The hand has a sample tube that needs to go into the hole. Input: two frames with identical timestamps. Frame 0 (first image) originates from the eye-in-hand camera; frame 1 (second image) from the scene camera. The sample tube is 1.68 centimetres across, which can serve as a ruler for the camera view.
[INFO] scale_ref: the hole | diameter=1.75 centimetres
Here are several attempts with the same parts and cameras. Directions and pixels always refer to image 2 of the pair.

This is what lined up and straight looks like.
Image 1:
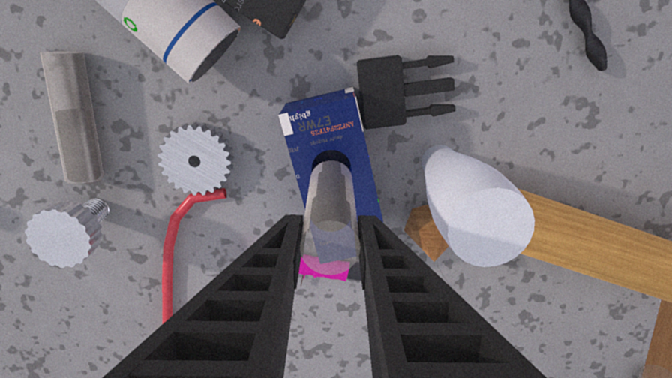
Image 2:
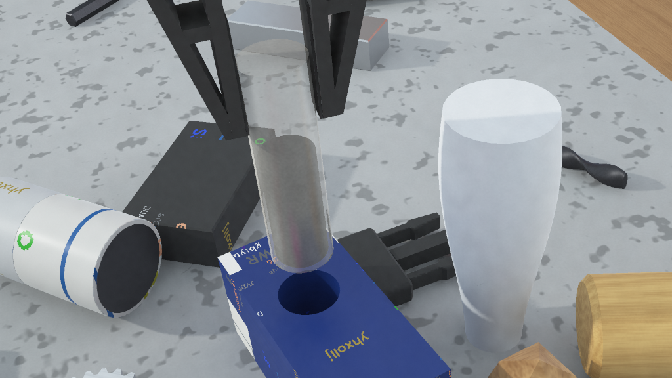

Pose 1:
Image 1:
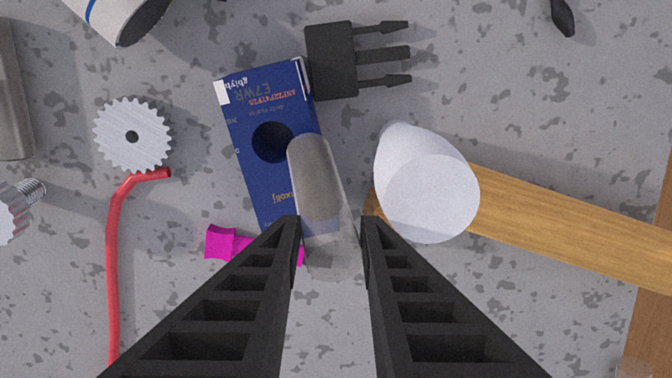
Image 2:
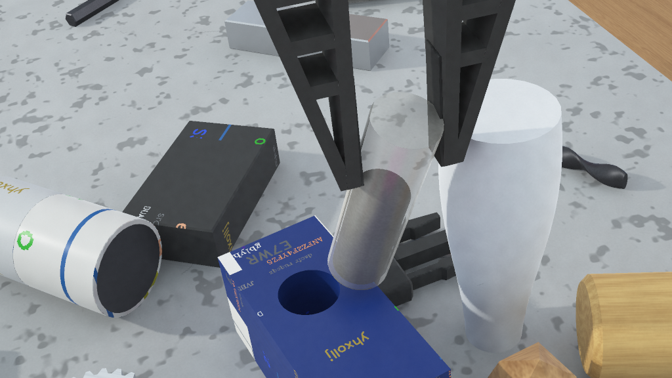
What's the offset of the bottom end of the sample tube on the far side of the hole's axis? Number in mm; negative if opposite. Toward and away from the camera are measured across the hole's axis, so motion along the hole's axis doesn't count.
1.1
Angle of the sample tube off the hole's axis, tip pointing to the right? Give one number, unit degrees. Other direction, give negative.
-13
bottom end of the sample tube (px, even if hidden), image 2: (357, 265)
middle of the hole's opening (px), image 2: (308, 291)

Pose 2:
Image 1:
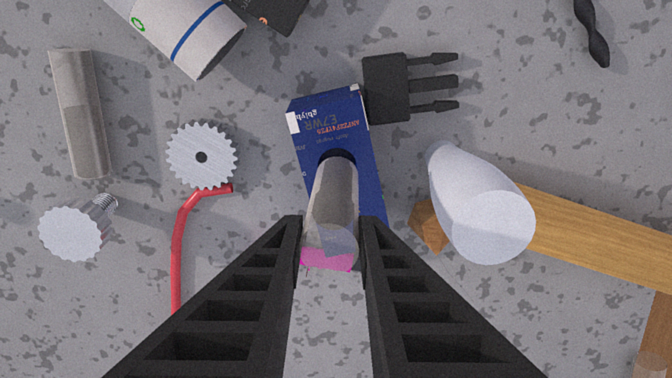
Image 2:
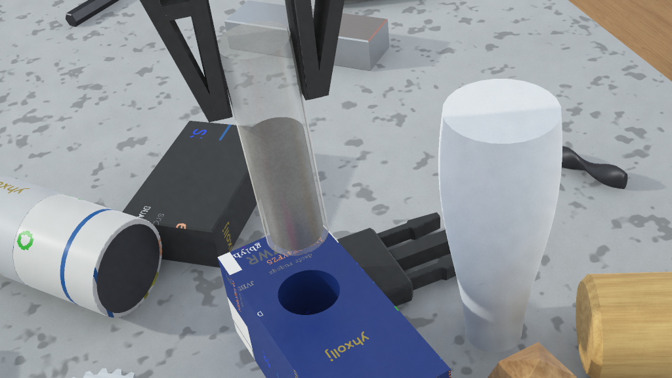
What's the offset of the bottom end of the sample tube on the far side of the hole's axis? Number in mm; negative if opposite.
2.6
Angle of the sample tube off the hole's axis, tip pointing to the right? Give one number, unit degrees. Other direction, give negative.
3
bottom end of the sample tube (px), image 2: (298, 236)
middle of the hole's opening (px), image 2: (308, 291)

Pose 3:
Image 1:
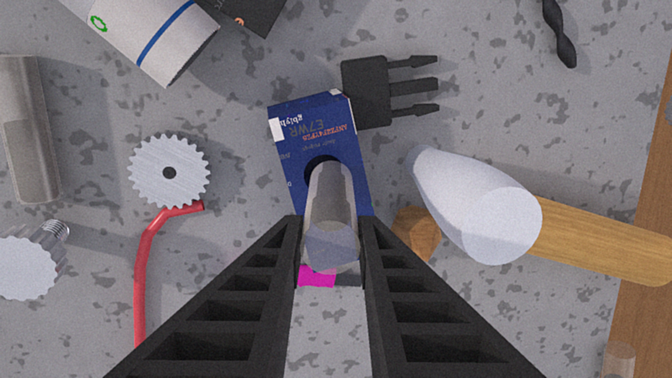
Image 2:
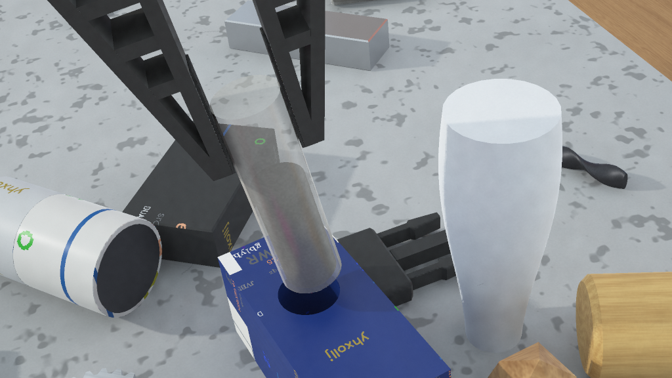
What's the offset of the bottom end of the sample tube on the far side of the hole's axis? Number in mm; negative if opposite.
0.1
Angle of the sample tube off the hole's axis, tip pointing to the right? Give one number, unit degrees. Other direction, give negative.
9
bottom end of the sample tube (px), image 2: (312, 272)
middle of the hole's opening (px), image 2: (308, 291)
